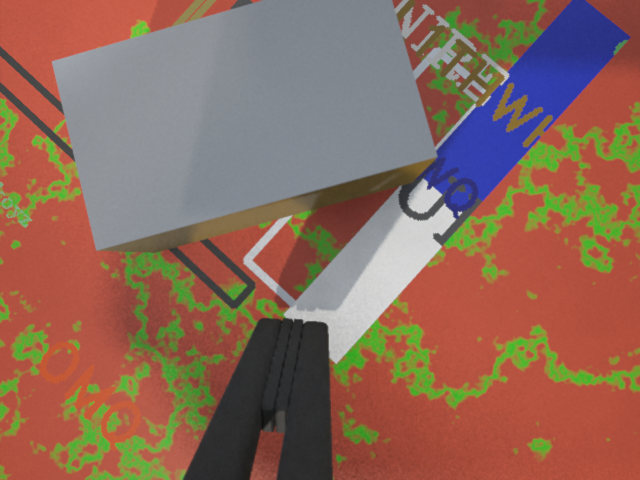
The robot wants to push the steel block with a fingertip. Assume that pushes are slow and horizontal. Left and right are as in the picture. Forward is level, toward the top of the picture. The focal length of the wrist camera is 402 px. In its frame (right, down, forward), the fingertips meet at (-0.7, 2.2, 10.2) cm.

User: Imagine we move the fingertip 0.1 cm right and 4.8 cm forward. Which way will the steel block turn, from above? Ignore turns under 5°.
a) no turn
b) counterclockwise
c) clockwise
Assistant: b
